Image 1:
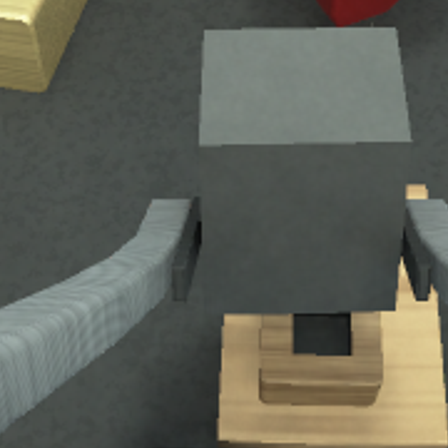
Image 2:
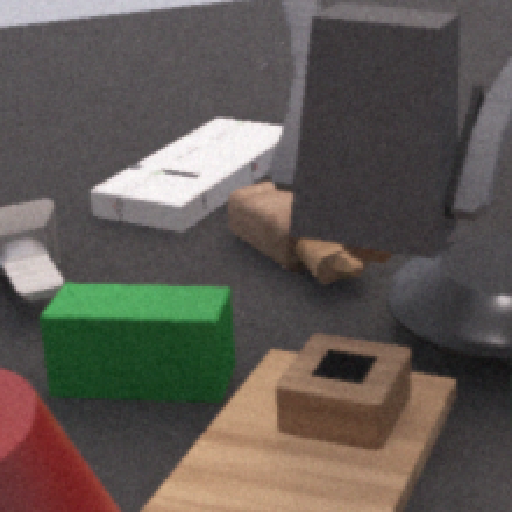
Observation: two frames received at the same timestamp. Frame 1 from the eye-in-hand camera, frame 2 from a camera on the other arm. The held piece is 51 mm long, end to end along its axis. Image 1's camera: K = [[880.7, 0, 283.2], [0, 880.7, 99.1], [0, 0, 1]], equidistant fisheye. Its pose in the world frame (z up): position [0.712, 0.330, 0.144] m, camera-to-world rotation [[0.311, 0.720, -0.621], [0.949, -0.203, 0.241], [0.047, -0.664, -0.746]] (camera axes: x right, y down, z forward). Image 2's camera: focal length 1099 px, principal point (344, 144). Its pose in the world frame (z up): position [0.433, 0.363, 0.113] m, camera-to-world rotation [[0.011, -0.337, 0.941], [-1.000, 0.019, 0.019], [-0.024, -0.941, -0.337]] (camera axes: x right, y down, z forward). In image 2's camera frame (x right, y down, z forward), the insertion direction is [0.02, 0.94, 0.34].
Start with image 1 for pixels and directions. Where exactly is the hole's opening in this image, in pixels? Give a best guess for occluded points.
(321, 328)

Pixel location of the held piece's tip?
(297, 268)

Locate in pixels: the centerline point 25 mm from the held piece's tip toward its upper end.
(299, 192)

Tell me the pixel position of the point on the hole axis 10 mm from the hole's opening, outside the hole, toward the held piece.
(326, 305)

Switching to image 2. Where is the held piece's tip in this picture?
(373, 255)

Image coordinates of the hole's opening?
(344, 366)

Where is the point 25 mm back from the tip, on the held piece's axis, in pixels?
(380, 140)

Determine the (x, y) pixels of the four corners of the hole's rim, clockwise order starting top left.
(328, 348), (378, 357), (361, 384), (309, 375)

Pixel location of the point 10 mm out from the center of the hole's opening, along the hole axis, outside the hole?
(343, 325)

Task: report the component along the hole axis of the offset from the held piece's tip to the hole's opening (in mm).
26.5

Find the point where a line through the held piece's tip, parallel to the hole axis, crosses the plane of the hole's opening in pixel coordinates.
(375, 366)

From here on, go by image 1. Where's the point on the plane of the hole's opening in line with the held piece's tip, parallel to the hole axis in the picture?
(289, 336)

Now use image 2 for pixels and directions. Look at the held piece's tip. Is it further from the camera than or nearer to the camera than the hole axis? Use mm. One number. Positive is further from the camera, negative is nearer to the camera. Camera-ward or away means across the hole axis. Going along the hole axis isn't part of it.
-0.2

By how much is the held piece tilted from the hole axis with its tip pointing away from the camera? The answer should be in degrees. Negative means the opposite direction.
-3

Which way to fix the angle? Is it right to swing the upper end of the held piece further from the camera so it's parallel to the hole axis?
no

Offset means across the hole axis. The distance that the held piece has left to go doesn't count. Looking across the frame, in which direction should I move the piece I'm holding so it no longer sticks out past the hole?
To the left.

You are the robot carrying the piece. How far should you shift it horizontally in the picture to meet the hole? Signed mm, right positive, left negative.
-6.7 mm

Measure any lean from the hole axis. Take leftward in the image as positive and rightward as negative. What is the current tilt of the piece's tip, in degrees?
4°

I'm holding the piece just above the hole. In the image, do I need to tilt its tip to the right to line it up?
Yes

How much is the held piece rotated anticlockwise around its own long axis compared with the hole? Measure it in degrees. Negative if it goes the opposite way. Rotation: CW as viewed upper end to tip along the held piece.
2

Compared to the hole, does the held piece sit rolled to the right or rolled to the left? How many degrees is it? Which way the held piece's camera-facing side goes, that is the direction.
2 degrees right

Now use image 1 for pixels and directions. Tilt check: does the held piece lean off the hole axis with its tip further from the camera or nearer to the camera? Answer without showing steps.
further

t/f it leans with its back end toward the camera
true
